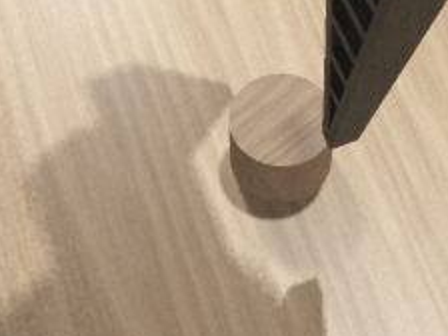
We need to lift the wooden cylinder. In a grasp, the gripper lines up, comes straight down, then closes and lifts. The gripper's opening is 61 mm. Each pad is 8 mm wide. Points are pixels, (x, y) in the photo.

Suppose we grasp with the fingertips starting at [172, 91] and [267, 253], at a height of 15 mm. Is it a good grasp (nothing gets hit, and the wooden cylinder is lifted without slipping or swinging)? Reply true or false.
false
